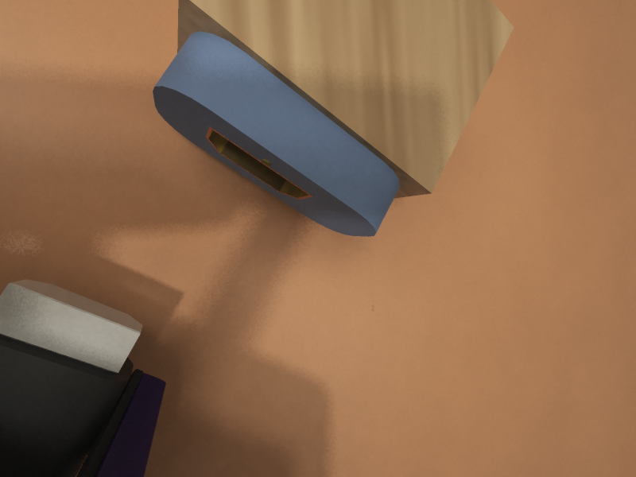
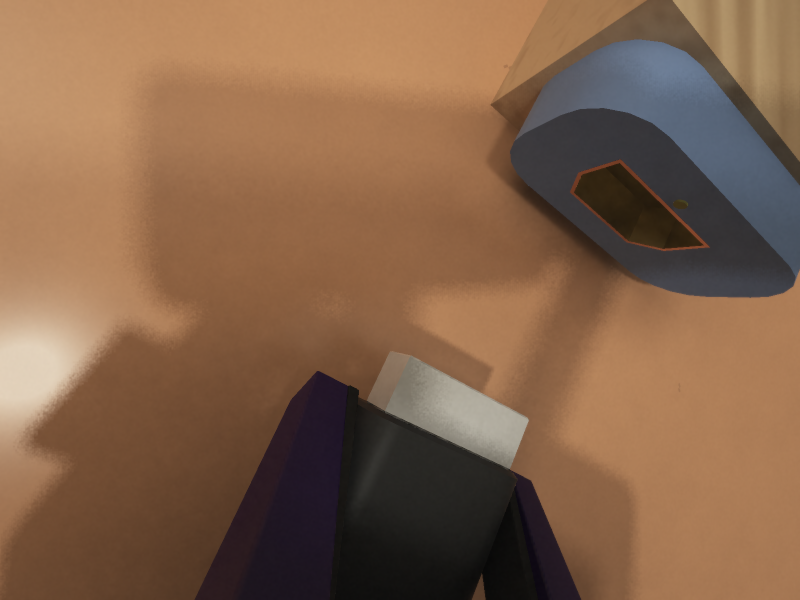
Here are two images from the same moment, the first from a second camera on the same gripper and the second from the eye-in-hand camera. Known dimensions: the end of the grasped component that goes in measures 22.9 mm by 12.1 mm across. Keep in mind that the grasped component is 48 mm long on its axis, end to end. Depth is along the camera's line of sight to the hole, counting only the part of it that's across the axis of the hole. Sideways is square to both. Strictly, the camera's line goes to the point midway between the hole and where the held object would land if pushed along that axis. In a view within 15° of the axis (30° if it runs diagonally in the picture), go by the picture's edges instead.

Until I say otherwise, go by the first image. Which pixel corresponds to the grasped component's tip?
(86, 303)

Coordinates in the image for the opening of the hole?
(256, 168)

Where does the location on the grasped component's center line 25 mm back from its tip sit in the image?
(9, 428)

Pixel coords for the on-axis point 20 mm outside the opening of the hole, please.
(209, 246)

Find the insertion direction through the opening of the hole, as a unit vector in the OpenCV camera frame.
[0.47, -0.87, 0.17]

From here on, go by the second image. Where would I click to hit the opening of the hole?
(630, 212)

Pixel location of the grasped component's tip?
(452, 382)

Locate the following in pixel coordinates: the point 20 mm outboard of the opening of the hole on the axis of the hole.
(585, 310)

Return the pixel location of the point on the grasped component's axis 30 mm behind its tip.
(369, 573)

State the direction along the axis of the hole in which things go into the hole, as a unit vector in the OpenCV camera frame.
[0.47, -0.87, 0.17]

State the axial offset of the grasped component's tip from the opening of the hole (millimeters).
41.5 mm

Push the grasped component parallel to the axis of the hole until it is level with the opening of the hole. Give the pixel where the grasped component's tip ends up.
(560, 168)

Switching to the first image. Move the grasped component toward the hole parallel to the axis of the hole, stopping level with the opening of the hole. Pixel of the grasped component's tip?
(196, 134)

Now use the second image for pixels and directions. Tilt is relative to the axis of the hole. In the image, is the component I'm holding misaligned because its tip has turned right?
No

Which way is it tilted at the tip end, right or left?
left

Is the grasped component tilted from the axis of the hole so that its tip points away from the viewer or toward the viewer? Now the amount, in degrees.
away, 1°

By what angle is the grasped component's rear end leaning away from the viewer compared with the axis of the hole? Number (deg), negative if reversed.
-1

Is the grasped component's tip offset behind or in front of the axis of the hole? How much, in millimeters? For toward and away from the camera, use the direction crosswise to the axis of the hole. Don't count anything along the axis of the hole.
in front, 5.6 mm

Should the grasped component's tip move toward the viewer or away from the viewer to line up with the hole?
away
